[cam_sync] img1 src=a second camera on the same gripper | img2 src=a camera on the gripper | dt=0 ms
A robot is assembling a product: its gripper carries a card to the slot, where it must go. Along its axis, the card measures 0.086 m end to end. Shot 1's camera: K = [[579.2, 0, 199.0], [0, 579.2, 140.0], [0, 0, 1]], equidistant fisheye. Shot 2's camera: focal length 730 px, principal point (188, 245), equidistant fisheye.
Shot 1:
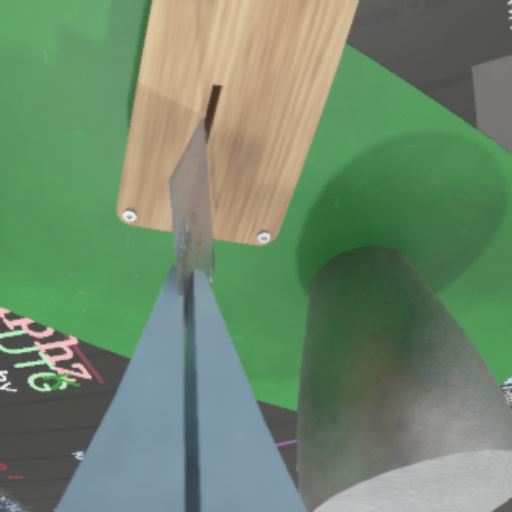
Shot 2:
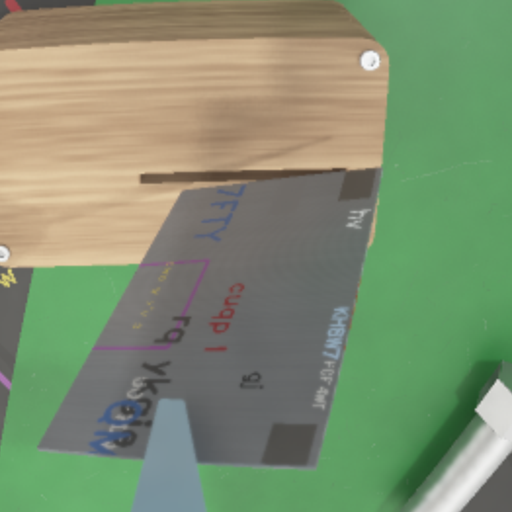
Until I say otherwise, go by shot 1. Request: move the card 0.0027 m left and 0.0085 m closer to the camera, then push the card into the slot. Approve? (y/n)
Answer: No. Tilt the card's tail end 4° right and 20° farther from the camera, pivoting on its leading end. Turn it 17° clockwise, as seen from its tail end. Then make that move, and guide it straight in.

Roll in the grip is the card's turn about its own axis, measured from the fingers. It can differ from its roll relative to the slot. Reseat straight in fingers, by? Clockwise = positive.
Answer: +19°

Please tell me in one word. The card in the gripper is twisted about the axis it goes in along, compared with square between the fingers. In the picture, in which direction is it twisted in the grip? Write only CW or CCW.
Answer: CCW
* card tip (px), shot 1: (208, 193)
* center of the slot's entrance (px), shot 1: (200, 155)
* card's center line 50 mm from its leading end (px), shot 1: (196, 244)
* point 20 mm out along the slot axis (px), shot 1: (200, 187)
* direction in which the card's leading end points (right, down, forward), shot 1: [0.08, -0.18, 0.98]
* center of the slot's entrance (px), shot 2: (244, 176)
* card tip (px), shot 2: (277, 179)
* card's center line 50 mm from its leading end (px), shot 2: (222, 316)
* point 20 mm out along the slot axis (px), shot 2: (249, 211)
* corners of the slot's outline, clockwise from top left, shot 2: (139, 174), (347, 169), (346, 179), (139, 184)
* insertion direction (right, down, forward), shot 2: [0.00, -0.51, 0.86]
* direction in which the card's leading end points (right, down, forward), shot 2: [0.31, -0.62, 0.72]
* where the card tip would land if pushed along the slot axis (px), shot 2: (273, 160)
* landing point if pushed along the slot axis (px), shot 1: (208, 174)

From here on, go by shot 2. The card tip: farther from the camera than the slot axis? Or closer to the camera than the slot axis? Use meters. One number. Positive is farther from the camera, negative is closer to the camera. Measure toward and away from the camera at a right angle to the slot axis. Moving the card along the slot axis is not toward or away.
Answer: -0.0030

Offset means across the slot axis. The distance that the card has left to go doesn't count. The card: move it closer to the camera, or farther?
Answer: Farther
